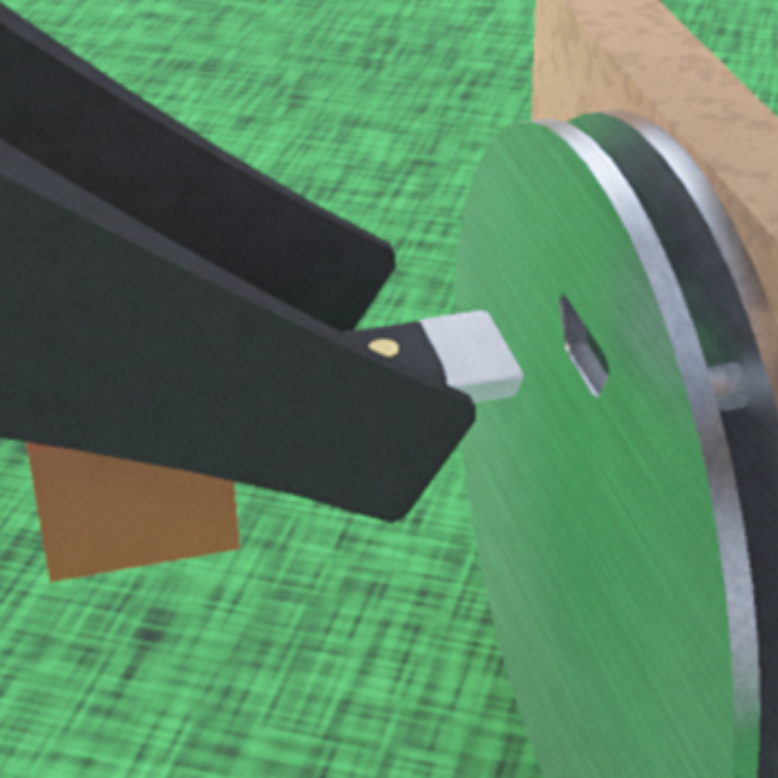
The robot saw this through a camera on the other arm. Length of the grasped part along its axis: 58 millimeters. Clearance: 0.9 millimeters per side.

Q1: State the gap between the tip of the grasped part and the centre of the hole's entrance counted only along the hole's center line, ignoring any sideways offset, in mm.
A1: 9
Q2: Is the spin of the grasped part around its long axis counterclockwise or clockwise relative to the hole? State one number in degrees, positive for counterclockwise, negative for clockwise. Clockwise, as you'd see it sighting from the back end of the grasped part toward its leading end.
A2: 0.0
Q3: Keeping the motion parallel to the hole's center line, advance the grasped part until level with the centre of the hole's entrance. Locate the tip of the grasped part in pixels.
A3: [574, 346]
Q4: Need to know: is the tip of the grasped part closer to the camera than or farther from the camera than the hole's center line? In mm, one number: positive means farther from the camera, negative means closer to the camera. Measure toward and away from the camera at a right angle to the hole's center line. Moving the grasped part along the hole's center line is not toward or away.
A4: 3
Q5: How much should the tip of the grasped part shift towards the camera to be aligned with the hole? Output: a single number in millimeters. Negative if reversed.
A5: 3
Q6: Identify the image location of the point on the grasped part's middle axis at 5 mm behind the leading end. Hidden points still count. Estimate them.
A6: [464, 364]
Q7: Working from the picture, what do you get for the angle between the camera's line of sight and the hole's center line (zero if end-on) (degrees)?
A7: 71.9
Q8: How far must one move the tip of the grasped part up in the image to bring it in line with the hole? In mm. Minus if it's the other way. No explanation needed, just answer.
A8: 0
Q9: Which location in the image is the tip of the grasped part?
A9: [503, 358]
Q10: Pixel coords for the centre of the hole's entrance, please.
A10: [582, 348]
